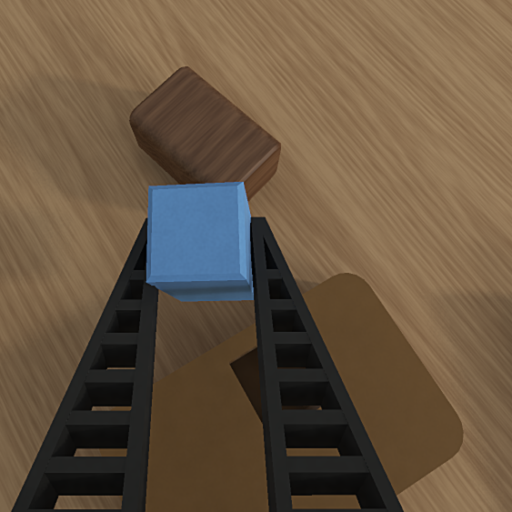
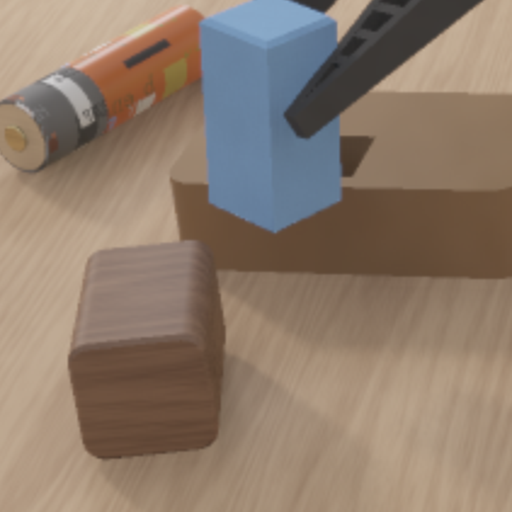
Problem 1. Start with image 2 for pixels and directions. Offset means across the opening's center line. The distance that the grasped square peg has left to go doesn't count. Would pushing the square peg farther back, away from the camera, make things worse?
No
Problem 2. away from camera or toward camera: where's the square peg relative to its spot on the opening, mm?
toward camera, 32.9 mm
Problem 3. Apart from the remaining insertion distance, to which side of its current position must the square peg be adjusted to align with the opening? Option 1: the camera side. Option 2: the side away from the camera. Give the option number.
2
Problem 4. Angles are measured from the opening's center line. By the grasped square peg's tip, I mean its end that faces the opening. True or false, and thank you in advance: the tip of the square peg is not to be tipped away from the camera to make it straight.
True
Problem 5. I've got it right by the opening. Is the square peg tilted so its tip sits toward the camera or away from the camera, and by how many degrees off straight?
Tip away from the camera, 2°
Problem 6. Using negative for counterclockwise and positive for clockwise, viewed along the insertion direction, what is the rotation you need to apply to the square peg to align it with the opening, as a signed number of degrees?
-29°
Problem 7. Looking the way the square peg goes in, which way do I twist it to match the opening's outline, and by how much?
Counterclockwise, 29°
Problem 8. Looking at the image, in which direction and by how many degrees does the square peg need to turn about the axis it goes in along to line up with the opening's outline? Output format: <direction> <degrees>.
counterclockwise 29
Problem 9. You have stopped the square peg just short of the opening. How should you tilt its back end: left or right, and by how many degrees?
Left, 5°
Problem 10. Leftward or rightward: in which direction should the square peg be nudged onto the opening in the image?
Rightward
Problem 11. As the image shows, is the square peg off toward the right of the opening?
No
